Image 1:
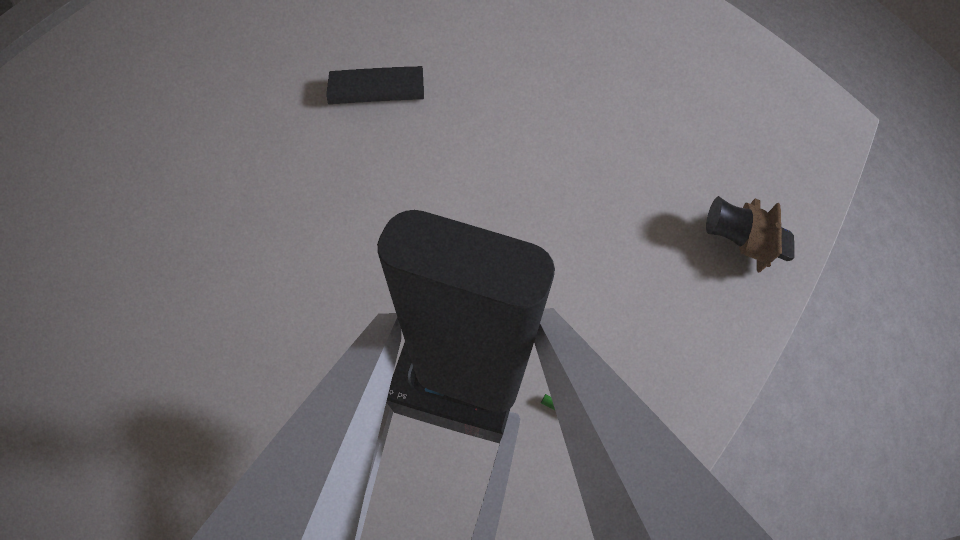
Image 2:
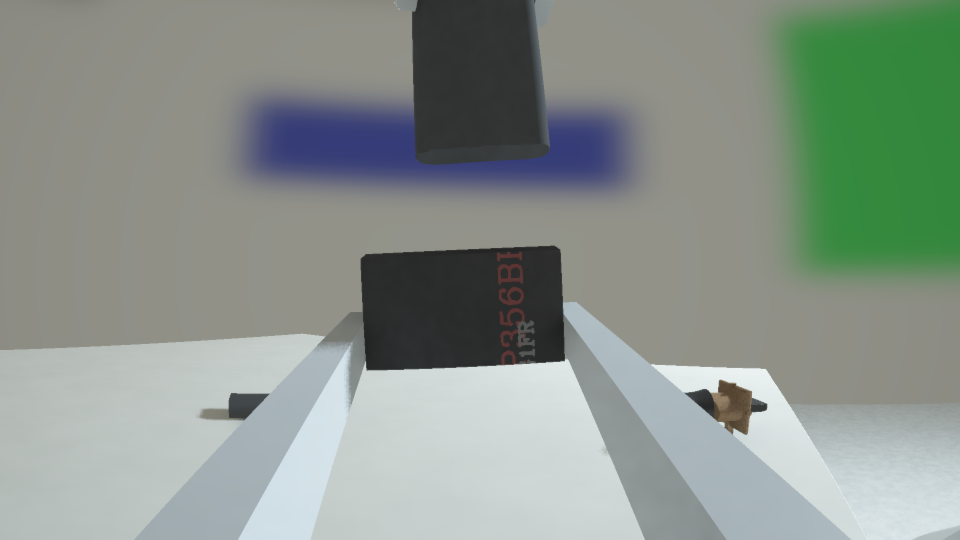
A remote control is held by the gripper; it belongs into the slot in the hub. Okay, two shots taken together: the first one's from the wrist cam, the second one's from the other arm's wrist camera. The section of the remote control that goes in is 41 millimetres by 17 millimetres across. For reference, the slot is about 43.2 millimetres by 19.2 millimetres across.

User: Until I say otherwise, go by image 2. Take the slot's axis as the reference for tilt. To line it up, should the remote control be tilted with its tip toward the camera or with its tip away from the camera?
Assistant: Tilt it 2° with its tip away from the camera.
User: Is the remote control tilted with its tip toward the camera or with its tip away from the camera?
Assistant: It's tilted 2° with its tip toward the camera.
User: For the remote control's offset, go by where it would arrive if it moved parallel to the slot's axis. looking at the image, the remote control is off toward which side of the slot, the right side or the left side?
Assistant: the right side
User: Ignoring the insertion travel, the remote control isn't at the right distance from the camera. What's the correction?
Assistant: Move it farther from the camera.
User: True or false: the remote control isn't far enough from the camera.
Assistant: True
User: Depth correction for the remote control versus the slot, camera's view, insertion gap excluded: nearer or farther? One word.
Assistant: farther
